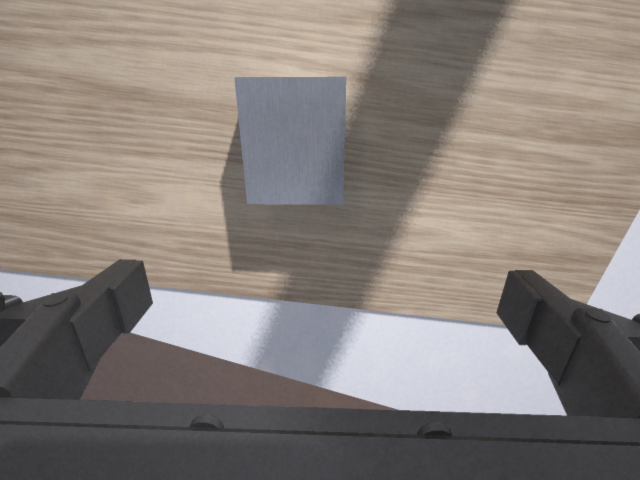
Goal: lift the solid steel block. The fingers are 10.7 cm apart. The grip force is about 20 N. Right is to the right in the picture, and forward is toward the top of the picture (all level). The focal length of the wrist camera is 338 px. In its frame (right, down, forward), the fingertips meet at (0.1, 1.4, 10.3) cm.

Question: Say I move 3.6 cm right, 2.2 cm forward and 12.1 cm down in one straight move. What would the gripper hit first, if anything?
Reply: The solid steel block

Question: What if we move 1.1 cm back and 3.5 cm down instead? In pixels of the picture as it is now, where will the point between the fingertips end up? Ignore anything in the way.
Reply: (324, 262)

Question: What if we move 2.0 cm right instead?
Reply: (389, 287)
